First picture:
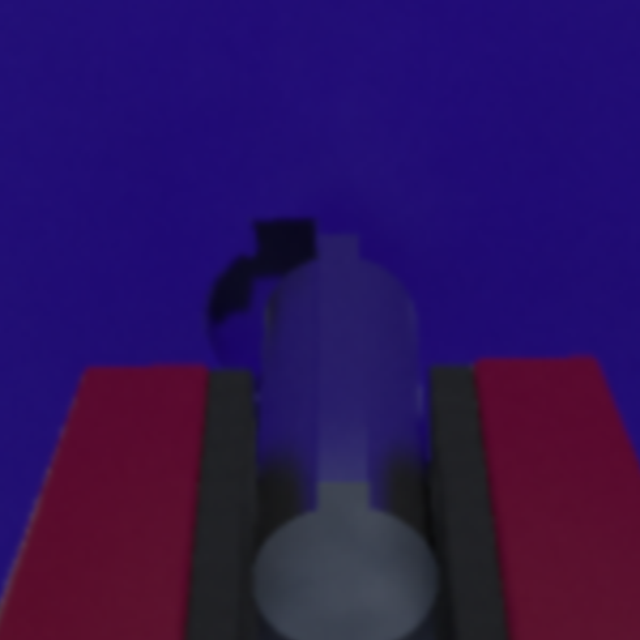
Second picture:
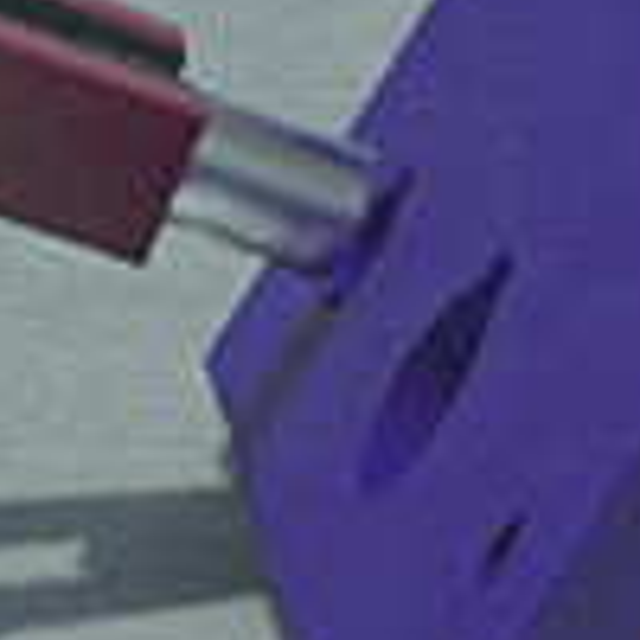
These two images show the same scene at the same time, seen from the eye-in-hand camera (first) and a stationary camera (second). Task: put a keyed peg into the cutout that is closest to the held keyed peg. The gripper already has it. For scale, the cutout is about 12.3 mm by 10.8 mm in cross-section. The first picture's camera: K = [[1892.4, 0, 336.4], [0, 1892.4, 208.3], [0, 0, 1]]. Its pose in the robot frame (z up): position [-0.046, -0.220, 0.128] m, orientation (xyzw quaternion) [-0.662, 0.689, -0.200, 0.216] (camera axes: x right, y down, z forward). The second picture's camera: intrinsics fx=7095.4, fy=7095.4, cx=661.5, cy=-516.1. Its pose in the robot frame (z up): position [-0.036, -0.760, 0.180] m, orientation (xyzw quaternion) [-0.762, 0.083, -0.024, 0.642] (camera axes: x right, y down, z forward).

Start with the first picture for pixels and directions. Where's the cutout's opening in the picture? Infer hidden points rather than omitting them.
(290, 324)

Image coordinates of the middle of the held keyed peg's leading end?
(339, 322)

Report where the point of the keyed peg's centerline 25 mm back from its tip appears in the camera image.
(345, 581)

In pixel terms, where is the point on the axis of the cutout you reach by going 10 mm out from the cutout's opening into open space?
(286, 389)

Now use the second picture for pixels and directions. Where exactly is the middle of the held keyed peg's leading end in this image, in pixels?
(344, 226)

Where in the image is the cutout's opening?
(362, 246)

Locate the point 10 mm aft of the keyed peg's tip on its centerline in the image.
(228, 182)

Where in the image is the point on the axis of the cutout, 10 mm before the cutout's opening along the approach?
(256, 184)

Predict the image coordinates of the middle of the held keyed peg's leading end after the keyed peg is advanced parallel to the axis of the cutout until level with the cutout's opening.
(375, 244)

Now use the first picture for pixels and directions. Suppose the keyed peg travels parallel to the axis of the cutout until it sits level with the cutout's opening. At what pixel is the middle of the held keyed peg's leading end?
(339, 305)

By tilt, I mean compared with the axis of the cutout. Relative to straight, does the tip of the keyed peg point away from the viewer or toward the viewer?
toward

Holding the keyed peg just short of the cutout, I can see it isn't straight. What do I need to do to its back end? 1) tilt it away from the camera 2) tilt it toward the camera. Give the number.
2

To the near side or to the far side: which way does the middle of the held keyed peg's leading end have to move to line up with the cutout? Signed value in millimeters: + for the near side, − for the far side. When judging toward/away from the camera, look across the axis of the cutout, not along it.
-1

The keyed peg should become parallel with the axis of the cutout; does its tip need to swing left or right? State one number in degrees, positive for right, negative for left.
0

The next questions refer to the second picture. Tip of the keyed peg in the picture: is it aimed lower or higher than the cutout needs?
higher

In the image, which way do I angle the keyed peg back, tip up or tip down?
Tip down

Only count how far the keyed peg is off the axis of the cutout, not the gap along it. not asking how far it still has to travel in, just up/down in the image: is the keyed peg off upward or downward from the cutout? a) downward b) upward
b

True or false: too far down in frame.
False
